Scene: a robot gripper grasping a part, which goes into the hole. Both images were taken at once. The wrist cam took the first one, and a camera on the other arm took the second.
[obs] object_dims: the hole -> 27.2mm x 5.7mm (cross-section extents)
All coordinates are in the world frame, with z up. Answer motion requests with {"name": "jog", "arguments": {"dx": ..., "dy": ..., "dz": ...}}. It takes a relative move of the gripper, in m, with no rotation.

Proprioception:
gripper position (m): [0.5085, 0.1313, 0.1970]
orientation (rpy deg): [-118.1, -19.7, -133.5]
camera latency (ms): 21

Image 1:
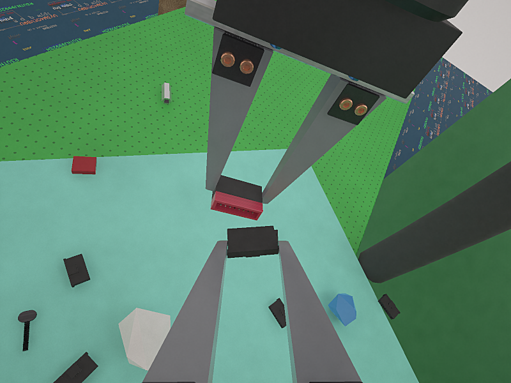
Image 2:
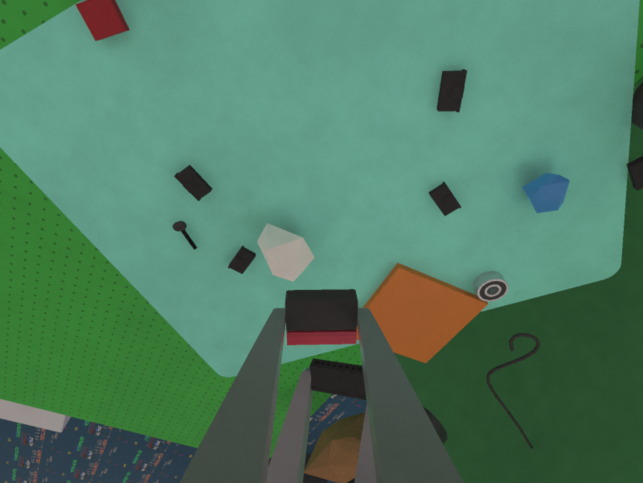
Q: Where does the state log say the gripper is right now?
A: [0.5085, 0.1313, 0.1970]

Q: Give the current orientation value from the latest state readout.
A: [-118.1, -19.7, -133.5]
